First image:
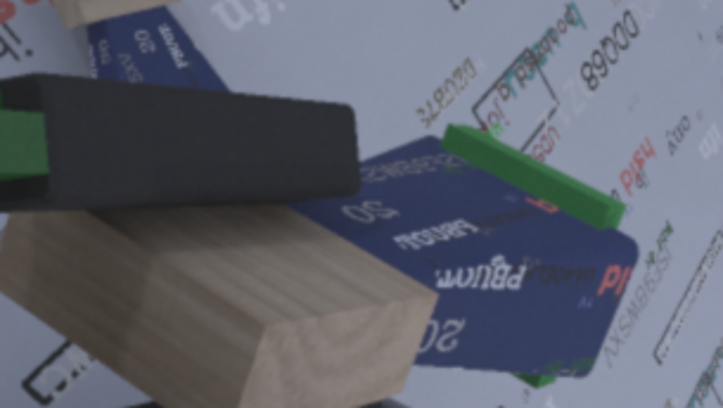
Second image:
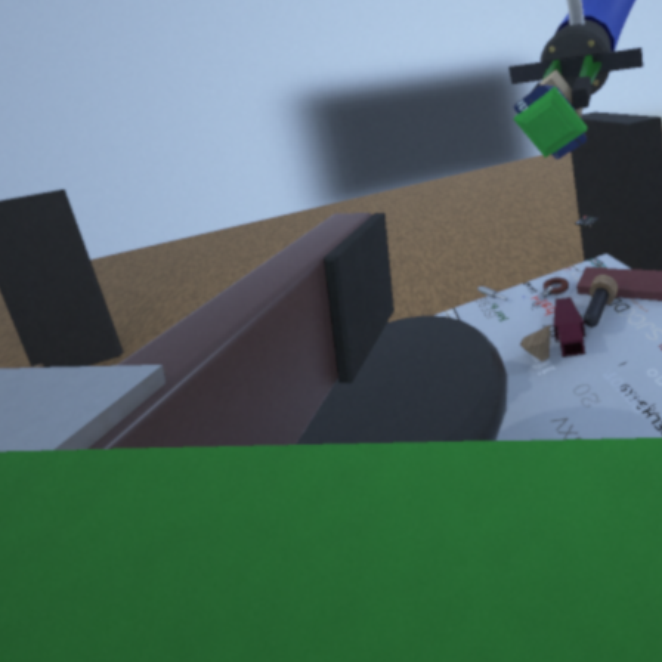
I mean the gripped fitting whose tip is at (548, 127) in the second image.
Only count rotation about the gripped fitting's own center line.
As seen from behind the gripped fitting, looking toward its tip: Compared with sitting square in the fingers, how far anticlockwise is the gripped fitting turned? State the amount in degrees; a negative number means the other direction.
-30
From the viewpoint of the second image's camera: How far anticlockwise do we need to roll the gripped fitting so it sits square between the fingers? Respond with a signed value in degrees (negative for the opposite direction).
-30
